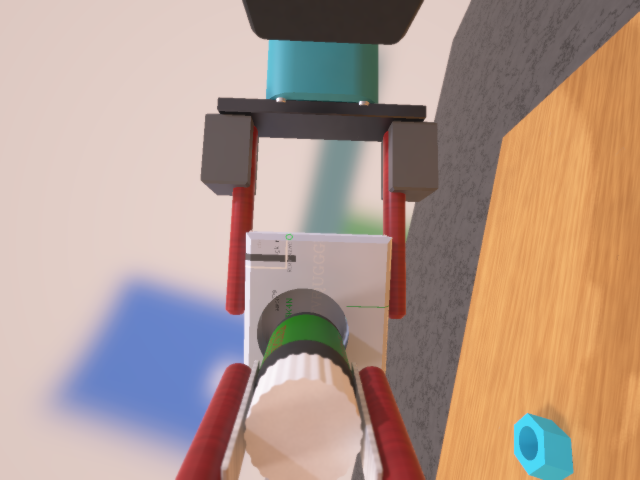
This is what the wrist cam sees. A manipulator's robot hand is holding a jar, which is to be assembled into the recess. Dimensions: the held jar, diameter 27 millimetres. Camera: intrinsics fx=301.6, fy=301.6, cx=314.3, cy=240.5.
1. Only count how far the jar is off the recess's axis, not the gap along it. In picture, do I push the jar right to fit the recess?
No
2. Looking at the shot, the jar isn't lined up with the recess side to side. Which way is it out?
Right
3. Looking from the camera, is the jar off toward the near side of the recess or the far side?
Far side
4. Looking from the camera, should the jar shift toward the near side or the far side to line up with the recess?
Near side
